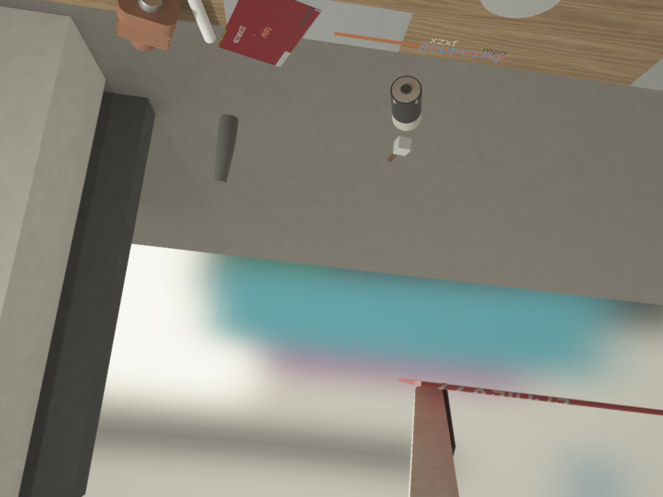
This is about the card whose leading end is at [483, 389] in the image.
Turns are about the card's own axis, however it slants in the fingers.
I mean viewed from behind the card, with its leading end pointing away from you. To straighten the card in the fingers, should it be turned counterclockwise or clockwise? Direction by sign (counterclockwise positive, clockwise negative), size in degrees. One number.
8
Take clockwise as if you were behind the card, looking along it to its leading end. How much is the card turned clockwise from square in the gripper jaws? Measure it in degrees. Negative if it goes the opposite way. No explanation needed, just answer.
8
